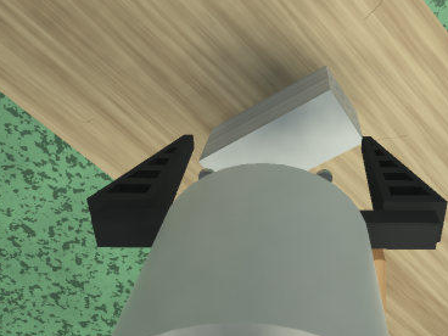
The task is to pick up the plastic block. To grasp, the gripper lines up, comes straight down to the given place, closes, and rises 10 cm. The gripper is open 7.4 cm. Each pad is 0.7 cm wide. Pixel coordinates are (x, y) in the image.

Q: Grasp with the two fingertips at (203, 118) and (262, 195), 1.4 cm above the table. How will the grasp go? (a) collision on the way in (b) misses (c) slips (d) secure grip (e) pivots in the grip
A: d
